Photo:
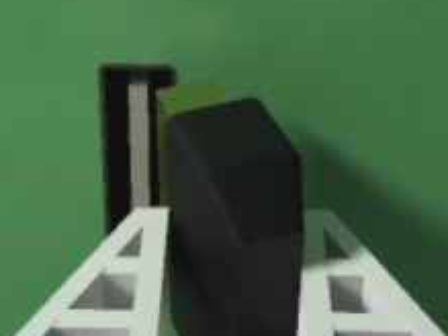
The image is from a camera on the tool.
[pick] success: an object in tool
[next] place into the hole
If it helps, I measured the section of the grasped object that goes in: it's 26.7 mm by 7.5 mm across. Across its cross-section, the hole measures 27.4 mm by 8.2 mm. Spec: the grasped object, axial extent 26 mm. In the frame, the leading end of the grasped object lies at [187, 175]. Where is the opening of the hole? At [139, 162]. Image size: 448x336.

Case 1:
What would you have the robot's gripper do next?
Swing the object's rear end 22° left, pivoting on its leading end. Move the object 6 mm left and 2 mm away from the camera. Then slide it straight in.

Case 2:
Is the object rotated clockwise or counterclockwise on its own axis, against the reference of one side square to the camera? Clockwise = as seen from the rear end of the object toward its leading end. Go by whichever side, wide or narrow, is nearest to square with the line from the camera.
clockwise

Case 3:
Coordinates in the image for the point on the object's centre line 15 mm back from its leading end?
[232, 250]

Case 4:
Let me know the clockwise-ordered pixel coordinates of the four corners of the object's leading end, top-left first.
[154, 89], [216, 76], [215, 251], [161, 264]

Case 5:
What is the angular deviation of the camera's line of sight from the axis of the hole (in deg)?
36

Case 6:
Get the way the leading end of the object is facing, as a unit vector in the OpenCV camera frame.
[-0.34, -0.62, 0.70]

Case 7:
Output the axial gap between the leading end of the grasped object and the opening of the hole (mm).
5

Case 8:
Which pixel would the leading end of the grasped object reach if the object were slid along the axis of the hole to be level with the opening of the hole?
[188, 153]

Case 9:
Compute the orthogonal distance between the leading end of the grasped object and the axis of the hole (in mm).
6
